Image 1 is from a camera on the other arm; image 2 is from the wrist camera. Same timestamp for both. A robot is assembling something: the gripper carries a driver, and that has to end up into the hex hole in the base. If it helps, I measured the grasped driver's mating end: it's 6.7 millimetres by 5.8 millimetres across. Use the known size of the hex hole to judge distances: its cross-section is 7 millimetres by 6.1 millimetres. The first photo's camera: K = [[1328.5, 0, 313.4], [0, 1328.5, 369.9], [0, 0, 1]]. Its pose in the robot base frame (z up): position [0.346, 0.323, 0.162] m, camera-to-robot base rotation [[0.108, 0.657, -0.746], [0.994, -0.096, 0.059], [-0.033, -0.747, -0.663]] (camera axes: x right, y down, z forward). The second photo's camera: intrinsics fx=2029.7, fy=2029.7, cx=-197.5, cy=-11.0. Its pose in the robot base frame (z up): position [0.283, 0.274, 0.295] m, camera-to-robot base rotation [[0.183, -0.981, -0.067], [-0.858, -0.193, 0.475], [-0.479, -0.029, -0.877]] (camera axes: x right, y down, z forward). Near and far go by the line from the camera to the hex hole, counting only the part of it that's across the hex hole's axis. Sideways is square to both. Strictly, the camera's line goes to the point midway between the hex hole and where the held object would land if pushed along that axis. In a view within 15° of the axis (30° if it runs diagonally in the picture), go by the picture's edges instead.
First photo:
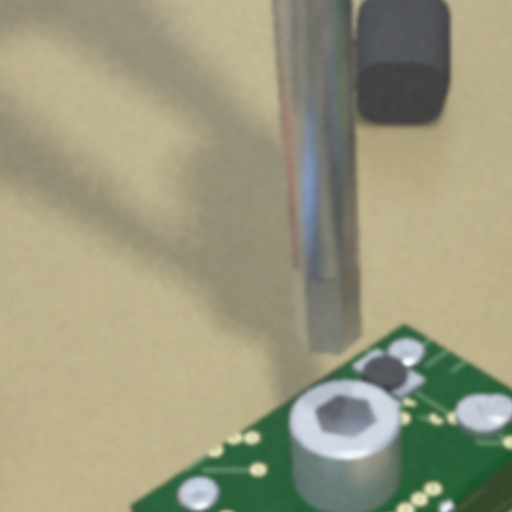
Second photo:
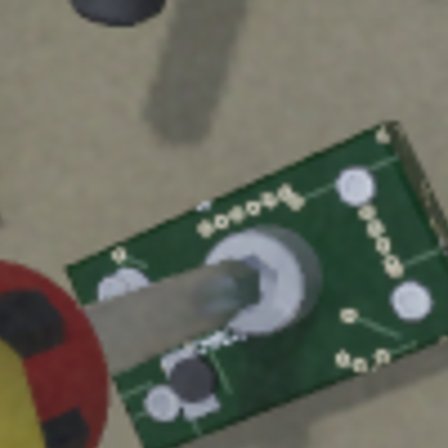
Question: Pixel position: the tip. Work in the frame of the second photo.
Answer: (235, 287)
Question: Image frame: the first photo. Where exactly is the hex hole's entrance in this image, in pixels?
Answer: (345, 415)
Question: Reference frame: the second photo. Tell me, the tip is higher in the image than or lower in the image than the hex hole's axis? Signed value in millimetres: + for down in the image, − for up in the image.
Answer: -0.1
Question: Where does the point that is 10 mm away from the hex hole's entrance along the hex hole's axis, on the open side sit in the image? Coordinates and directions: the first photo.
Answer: (343, 344)
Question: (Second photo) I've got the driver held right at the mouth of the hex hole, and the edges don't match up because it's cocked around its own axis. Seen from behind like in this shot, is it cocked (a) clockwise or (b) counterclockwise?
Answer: b
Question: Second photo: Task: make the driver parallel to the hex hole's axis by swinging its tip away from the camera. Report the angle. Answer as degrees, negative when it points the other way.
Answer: -0.3
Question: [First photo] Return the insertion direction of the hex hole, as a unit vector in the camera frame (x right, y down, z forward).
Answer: [0.03, 0.75, 0.66]
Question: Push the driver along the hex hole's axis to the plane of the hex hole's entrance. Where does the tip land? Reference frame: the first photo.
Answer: (331, 425)
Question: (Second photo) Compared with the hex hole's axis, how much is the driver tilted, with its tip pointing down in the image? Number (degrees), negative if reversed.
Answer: -0.7
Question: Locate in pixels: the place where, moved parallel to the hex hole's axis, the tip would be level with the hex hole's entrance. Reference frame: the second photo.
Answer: (266, 276)
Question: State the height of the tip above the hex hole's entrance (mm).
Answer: 12.1 mm
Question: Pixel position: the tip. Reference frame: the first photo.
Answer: (328, 337)
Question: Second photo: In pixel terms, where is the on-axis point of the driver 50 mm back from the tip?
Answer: (74, 350)
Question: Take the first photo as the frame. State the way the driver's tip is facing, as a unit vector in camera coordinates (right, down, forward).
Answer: [0.04, 0.75, 0.66]
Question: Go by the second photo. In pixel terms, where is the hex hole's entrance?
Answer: (250, 283)
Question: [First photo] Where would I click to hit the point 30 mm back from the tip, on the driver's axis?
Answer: (315, 65)
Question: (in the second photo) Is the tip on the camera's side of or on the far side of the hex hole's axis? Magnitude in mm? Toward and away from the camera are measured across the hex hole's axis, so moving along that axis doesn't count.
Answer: Camera's side, 2.0 mm
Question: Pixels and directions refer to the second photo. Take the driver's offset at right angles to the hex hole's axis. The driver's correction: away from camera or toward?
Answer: Away from the camera.
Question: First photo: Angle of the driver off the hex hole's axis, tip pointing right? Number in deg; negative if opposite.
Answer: 0.7
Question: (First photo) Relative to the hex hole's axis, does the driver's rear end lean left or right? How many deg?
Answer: Left, 0.7 degrees
